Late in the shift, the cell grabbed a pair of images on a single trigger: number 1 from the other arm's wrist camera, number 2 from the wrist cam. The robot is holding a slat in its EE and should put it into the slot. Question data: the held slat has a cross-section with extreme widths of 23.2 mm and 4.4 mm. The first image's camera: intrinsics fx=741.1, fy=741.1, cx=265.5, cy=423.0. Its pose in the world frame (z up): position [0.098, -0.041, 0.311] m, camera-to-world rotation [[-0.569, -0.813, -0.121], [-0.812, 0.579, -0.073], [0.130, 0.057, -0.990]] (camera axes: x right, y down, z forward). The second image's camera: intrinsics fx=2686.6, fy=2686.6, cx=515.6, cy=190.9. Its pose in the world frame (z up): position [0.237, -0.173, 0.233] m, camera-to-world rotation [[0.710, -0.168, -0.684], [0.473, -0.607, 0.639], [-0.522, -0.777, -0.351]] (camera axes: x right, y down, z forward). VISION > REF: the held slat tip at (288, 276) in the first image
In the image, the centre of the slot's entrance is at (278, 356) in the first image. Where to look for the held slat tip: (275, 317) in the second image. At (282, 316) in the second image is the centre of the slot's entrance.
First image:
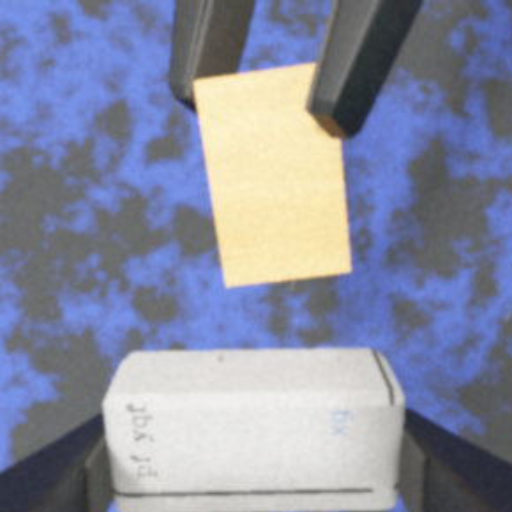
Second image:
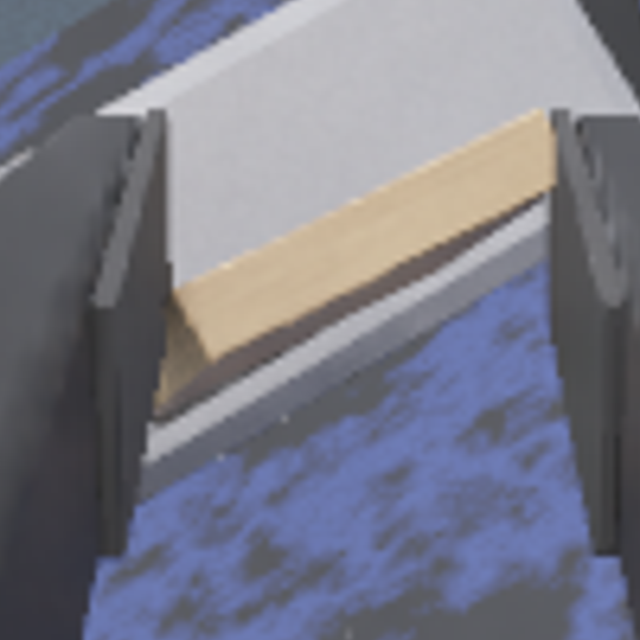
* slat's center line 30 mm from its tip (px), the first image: (267, 104)
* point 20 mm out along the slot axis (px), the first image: (278, 254)
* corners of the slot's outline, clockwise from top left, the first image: (218, 353), (337, 351), (340, 360), (217, 362)
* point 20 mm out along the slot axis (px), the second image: (299, 293)
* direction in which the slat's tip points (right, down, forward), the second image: [-0.25, 0.18, 0.95]
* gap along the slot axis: 15.8 mm
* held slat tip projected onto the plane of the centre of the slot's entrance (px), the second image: (263, 334)
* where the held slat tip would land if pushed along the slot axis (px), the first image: (287, 355)
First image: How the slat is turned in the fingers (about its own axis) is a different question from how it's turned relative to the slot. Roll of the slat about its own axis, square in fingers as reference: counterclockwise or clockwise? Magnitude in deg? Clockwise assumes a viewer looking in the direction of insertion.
counterclockwise, 28°
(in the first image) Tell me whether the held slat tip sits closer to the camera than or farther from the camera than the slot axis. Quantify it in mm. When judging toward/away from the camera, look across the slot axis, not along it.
farther, 0.5 mm
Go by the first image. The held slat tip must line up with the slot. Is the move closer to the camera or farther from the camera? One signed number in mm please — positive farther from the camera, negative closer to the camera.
-0.5
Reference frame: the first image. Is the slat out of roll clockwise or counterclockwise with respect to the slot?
clockwise
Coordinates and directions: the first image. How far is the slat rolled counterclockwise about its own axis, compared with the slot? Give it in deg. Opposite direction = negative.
-4
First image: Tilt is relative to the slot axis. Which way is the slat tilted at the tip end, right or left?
Right
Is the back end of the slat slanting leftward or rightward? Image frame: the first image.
It slants leftward.
